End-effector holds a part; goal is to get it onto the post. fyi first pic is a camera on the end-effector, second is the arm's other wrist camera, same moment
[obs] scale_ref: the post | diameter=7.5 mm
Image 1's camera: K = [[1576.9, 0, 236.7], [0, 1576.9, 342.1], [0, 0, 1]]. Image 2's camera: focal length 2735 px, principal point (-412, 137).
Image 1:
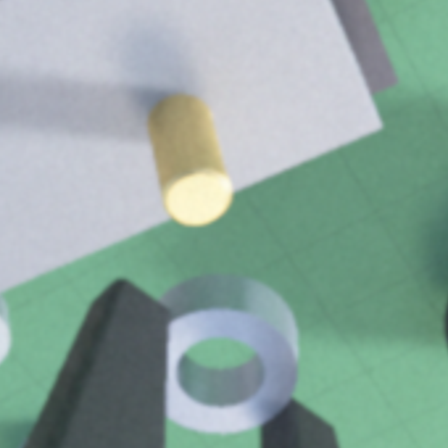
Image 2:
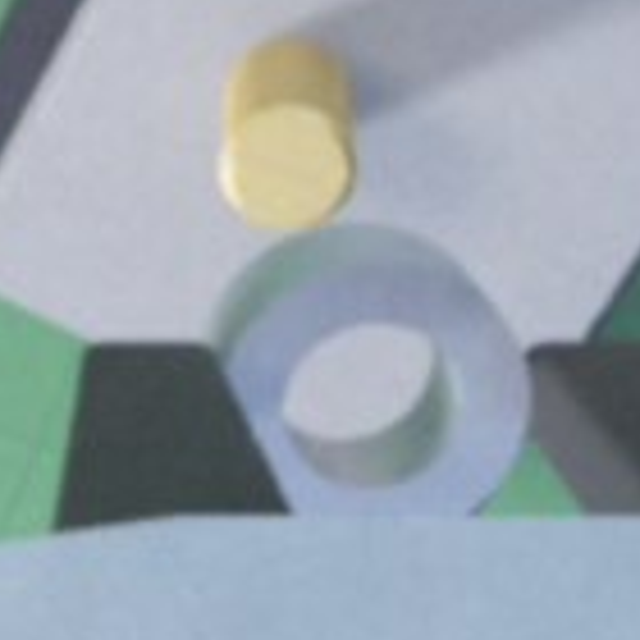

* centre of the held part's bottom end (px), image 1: (220, 334)
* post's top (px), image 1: (197, 199)
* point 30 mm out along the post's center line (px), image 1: (242, 396)
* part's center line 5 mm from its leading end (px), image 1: (220, 366)
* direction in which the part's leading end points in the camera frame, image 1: [0.00, -0.60, 0.80]
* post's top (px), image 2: (288, 171)
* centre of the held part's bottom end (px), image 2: (345, 360)
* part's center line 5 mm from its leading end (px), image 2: (368, 399)
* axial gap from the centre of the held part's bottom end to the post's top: 2.42 cm
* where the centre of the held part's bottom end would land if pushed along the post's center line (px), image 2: (336, 195)
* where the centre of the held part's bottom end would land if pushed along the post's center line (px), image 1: (186, 179)
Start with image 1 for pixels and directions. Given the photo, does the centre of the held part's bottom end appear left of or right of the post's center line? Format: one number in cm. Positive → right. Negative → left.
-0.07
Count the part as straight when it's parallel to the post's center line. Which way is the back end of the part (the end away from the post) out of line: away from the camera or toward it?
Toward it
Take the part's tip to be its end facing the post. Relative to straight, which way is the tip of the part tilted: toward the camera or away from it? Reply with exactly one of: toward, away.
away
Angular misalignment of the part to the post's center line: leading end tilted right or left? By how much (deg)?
right, 8 degrees
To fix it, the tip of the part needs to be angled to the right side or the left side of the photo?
It needs to be angled to the left side.
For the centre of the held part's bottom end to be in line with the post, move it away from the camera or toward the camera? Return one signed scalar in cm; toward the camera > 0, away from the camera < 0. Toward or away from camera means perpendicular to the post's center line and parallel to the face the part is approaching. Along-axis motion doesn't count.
-0.29
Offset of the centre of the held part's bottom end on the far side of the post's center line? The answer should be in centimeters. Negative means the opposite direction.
-0.29
